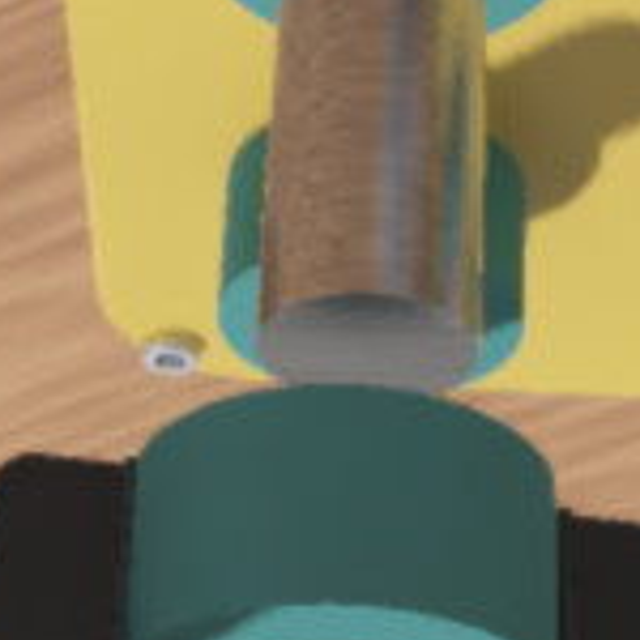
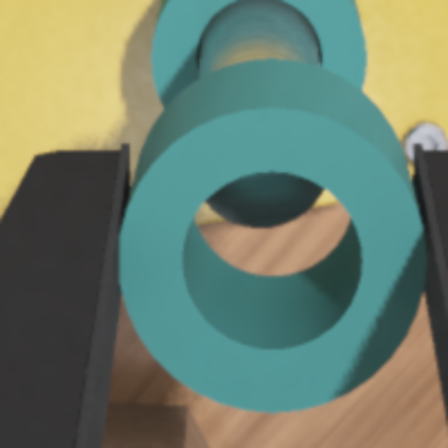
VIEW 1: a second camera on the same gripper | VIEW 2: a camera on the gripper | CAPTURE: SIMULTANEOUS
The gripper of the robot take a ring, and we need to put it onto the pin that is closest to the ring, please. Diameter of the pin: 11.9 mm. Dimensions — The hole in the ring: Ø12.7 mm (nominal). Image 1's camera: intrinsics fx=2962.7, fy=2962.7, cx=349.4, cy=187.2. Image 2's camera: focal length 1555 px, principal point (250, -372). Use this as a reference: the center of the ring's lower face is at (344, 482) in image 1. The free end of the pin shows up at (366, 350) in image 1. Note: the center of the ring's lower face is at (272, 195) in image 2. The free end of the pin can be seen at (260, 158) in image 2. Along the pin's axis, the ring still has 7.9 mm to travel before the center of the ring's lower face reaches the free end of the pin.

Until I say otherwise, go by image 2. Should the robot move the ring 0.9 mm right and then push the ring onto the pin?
No. That move goes the wrong way. Move the ring 0.9 mm left. Then slide it straight on.
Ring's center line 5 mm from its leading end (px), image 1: (340, 571)
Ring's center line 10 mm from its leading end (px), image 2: (272, 250)
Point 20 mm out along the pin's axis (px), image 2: (262, 263)
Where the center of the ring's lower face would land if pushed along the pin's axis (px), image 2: (271, 158)
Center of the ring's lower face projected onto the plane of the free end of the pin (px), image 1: (350, 348)
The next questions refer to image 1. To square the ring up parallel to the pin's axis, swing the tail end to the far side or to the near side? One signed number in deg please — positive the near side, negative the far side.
0
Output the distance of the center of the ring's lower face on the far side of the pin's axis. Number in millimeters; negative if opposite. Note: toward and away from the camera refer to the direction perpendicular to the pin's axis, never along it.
-0.1
